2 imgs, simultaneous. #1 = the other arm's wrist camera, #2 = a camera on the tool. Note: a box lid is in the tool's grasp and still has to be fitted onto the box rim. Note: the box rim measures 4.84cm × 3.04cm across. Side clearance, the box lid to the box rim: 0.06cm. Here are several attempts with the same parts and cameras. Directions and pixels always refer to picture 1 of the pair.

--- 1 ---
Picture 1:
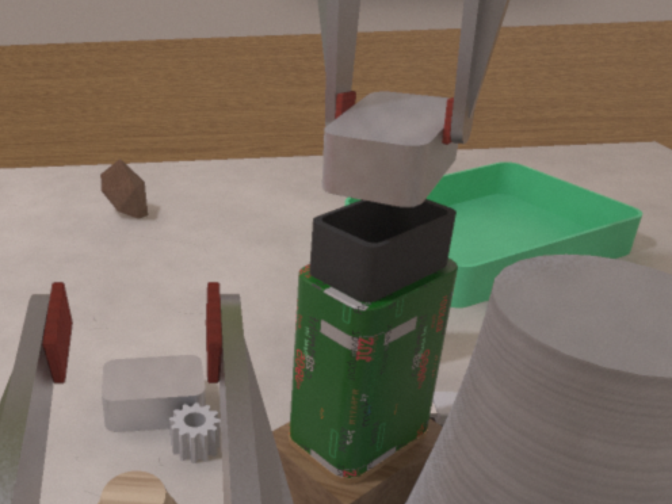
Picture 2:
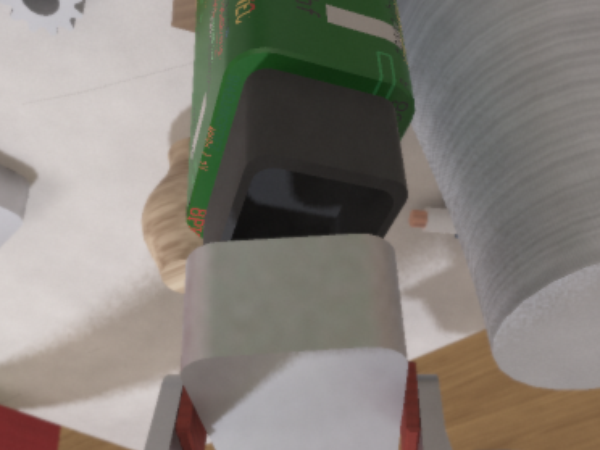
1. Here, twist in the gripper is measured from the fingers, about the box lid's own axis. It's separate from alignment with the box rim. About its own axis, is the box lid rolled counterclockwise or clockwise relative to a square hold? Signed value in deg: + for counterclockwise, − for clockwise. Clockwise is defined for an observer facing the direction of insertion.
1
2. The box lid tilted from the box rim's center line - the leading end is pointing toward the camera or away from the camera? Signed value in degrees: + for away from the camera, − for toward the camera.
2
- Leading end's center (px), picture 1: (390, 172)

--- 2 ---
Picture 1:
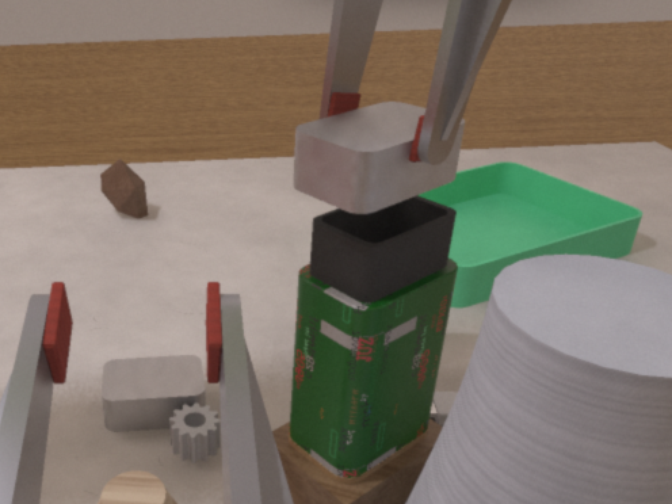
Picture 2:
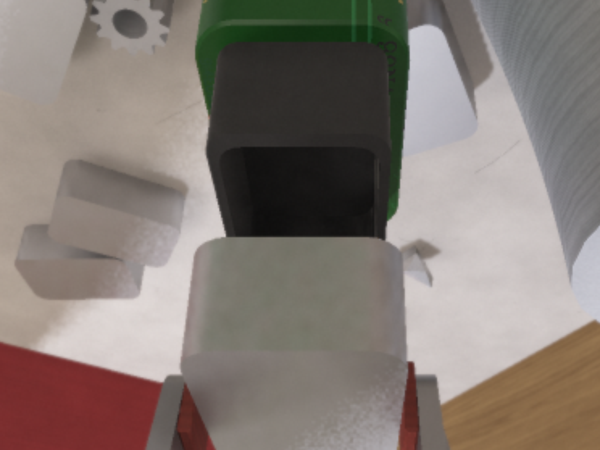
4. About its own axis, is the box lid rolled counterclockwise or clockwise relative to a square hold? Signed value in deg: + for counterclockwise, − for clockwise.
0
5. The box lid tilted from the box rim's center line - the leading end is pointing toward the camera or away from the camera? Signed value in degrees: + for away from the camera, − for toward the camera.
0
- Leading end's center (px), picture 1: (374, 182)

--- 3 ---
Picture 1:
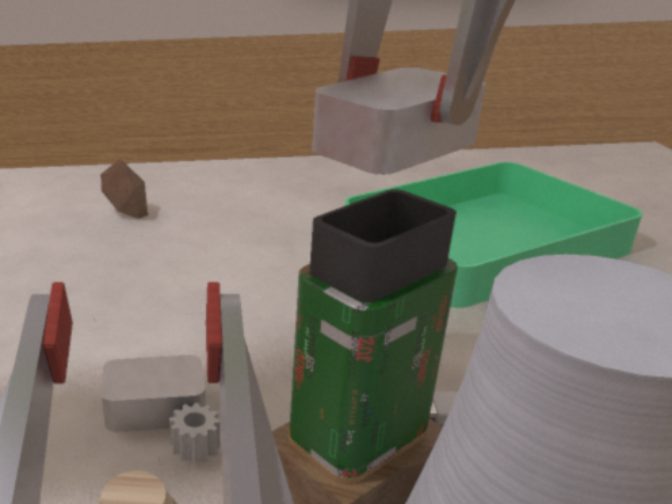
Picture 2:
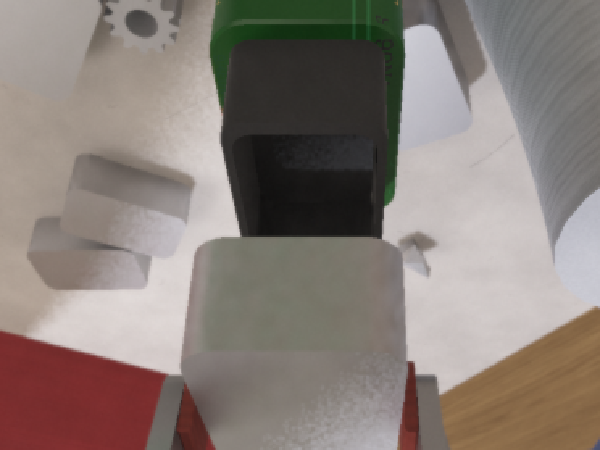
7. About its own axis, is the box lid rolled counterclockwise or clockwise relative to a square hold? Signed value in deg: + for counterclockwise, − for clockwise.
0
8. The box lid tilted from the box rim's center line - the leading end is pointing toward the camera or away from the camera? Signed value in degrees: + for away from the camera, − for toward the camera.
0
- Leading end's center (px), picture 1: (393, 146)

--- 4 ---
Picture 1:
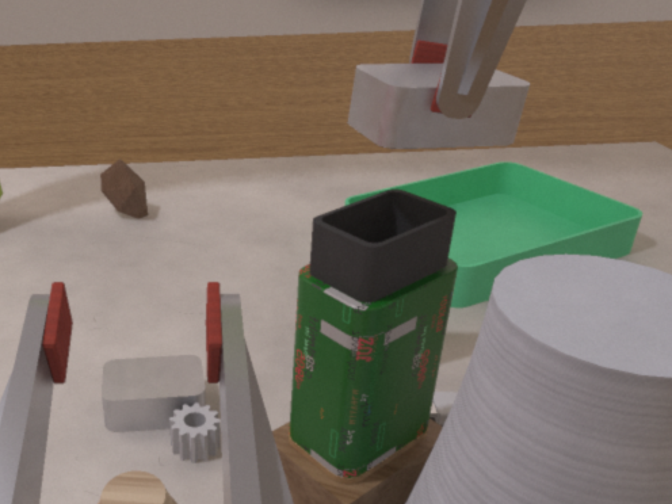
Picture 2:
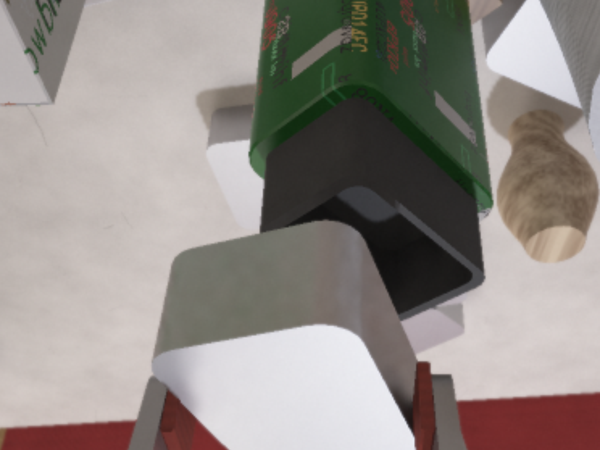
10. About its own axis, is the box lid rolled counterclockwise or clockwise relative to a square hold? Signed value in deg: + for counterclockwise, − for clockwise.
18
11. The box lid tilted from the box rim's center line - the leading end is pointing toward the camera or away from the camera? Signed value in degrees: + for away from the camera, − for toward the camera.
-1
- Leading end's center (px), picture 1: (428, 132)

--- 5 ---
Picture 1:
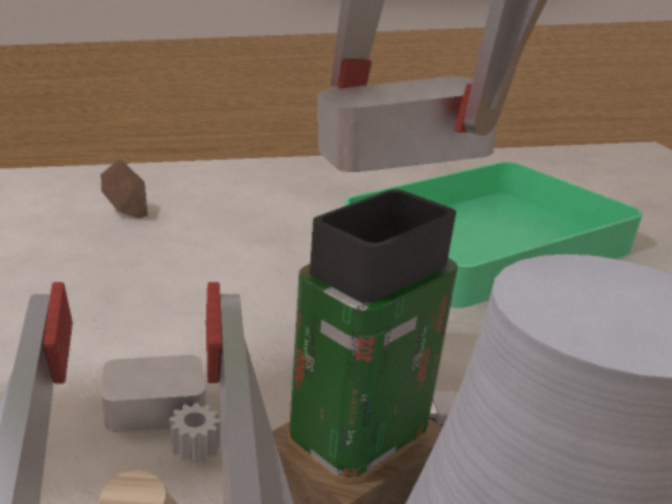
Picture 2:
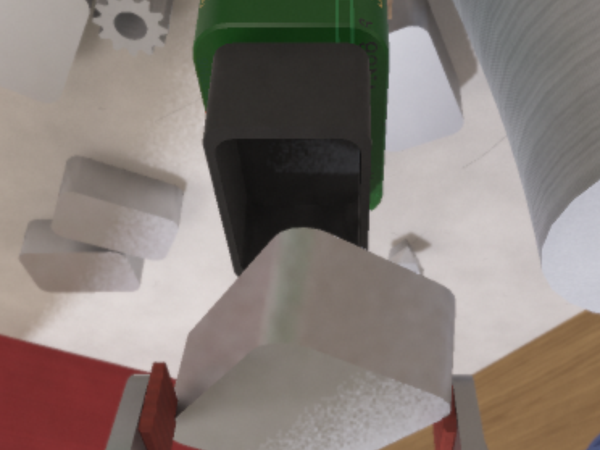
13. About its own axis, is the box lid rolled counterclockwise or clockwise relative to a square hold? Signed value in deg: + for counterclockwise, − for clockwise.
-31
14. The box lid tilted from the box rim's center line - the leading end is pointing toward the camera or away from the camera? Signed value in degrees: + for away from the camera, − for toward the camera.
-4
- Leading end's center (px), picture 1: (402, 152)

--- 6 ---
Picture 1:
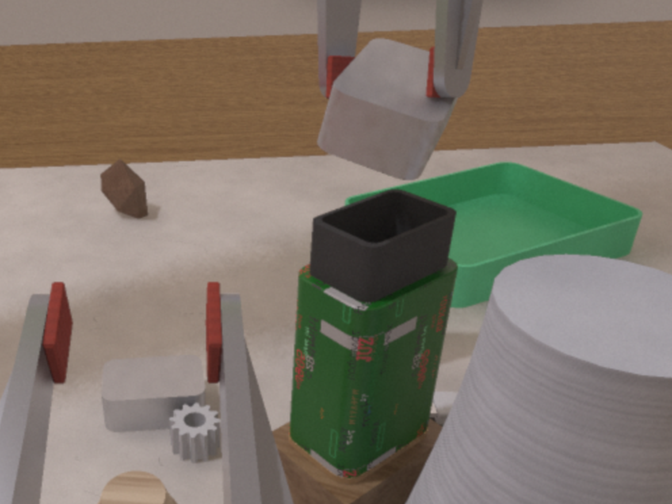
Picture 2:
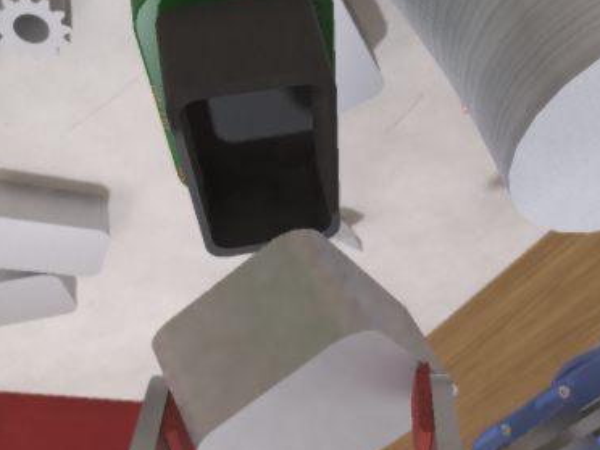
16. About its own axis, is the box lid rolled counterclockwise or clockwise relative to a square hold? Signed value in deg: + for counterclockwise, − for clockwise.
27
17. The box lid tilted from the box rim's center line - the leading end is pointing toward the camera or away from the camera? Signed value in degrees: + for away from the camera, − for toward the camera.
10
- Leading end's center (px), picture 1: (384, 132)
